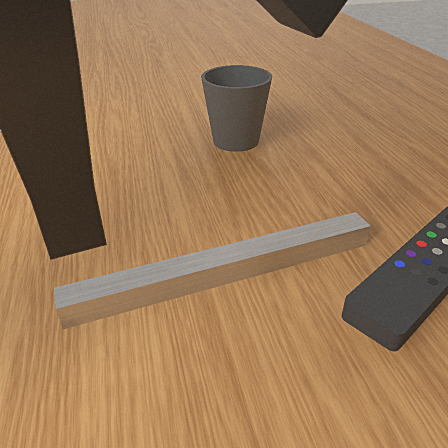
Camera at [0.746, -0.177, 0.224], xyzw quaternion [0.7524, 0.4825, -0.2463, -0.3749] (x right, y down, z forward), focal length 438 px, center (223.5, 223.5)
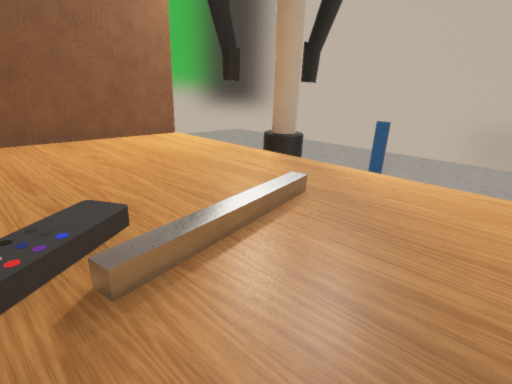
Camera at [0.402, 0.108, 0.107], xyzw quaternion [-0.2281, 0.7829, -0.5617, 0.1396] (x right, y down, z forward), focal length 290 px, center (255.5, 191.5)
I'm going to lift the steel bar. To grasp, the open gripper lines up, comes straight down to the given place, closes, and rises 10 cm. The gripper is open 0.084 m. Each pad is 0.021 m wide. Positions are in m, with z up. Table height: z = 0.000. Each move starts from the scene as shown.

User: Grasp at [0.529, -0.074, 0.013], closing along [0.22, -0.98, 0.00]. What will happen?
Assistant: A finger hits the steel bar on the way in.

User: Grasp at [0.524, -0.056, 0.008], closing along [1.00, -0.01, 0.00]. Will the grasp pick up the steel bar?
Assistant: Yes

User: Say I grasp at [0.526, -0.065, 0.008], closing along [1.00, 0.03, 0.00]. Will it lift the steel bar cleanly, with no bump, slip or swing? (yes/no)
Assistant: yes
